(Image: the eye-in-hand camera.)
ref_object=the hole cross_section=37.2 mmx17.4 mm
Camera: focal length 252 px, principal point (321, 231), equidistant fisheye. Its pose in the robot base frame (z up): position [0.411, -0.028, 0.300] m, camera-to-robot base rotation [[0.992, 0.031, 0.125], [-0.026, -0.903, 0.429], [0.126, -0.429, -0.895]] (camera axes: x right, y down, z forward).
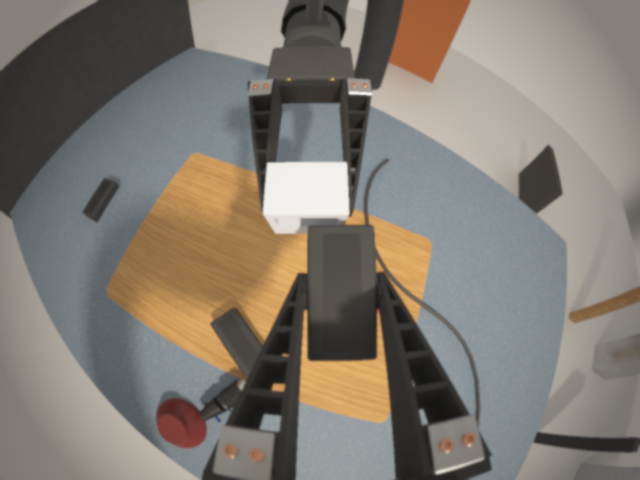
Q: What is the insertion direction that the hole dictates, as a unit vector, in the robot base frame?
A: [0.00, 0.98, 0.18]
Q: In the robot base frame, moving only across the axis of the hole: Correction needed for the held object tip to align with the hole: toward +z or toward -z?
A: -z
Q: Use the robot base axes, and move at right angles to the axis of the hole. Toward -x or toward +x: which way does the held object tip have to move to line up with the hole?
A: -x
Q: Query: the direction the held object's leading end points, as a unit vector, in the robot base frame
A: [0.00, 0.98, 0.18]
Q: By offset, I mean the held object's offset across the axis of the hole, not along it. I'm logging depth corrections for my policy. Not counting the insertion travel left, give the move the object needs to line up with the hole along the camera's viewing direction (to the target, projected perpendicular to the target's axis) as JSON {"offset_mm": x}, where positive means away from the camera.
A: {"offset_mm": 3.4}
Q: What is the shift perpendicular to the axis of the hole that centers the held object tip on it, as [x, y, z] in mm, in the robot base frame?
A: [-18.3, 1.1, -5.9]
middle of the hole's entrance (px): (307, 222)
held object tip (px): (340, 228)
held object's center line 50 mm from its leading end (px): (341, 318)
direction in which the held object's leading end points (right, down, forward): [0.00, -0.97, 0.26]
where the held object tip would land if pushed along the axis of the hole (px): (340, 220)
